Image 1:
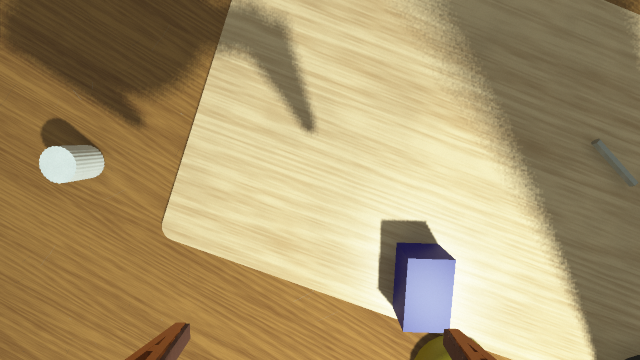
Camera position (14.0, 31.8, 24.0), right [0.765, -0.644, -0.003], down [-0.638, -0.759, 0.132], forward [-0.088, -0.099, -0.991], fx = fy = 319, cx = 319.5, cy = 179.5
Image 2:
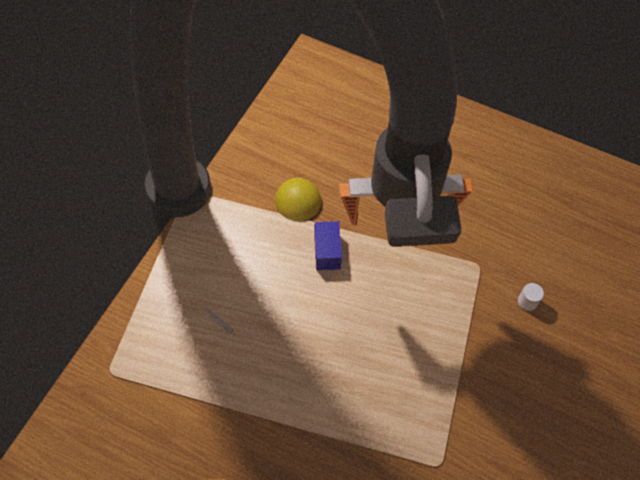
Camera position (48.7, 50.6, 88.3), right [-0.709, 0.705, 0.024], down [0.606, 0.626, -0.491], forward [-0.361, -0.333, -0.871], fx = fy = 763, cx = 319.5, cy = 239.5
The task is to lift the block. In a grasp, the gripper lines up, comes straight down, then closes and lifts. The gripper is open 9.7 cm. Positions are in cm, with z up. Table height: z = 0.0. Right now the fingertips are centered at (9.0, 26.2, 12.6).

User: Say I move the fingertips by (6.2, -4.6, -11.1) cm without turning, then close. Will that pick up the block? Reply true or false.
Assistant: false

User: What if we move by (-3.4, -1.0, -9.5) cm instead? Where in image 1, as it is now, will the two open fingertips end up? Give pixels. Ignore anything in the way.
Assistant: (220, 287) and (360, 290)

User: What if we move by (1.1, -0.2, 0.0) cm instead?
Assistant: (214, 316) and (469, 321)
